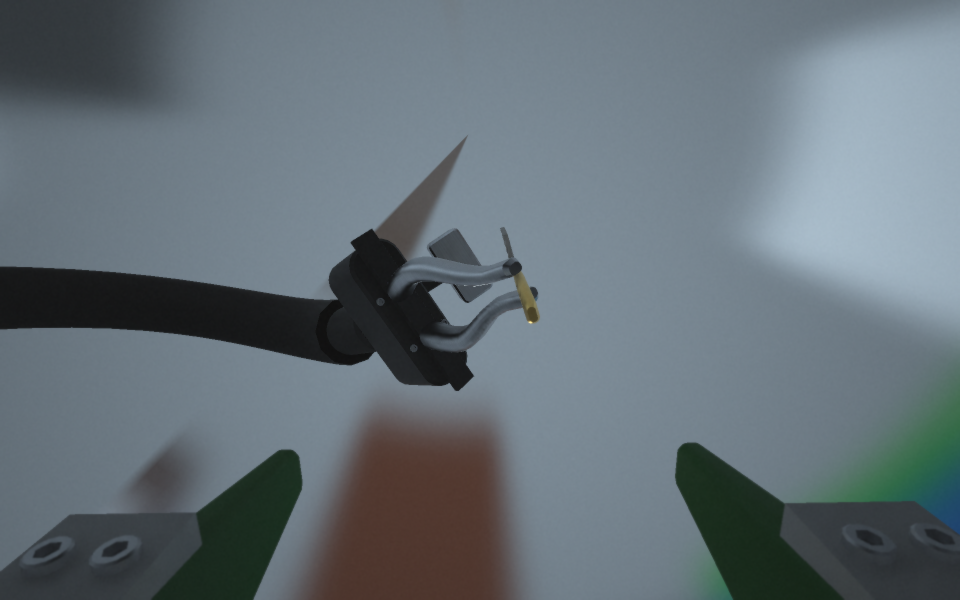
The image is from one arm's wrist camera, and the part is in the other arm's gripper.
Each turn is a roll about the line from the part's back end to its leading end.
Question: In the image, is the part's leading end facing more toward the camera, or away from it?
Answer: toward
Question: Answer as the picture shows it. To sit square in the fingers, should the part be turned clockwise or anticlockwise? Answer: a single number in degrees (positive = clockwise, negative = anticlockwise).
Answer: -16
